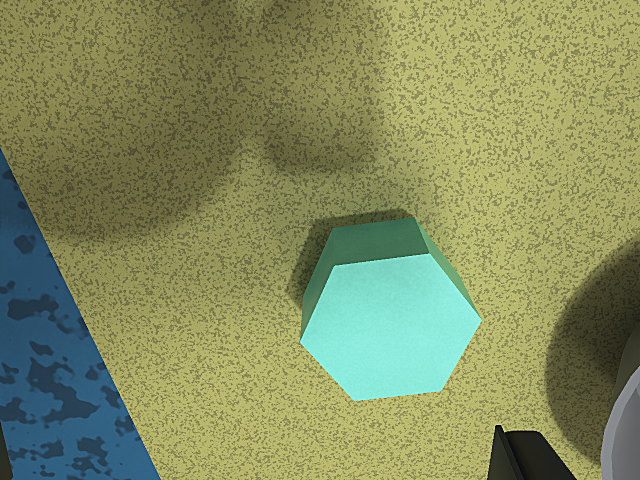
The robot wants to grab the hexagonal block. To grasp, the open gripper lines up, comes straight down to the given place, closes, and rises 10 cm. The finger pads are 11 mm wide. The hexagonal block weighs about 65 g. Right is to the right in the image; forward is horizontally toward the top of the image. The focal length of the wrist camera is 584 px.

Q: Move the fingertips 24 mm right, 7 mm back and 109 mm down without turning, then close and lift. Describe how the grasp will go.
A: A finger catches its edge, and pushes it aside.

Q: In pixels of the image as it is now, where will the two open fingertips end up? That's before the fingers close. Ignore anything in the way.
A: (254, 228) and (472, 231)
